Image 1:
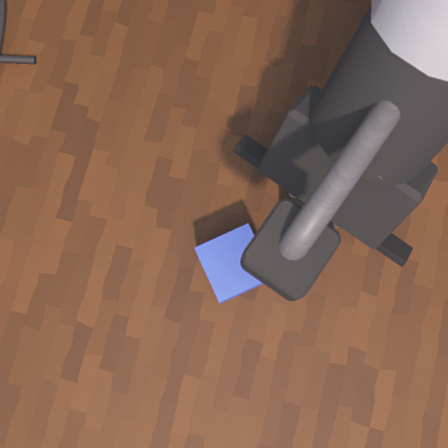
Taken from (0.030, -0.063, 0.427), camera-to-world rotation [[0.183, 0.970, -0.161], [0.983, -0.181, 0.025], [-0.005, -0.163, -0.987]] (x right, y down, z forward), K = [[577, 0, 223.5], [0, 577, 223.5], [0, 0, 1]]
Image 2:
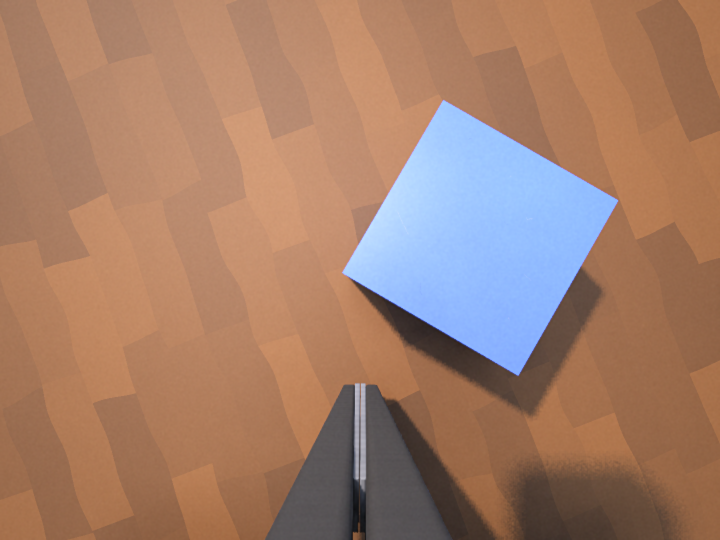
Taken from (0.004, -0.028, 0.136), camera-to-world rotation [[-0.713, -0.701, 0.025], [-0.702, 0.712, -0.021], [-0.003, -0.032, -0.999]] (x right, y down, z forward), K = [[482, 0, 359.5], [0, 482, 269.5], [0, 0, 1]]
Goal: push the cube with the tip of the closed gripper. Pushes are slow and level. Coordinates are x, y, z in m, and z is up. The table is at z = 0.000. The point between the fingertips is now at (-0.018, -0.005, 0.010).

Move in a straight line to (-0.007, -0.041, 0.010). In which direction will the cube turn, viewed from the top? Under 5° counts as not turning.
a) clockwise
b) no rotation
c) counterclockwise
b

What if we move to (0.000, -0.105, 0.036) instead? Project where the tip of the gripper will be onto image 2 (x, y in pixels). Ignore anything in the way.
(632, 39)

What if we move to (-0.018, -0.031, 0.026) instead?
(439, 345)

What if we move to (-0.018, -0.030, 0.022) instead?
(433, 346)
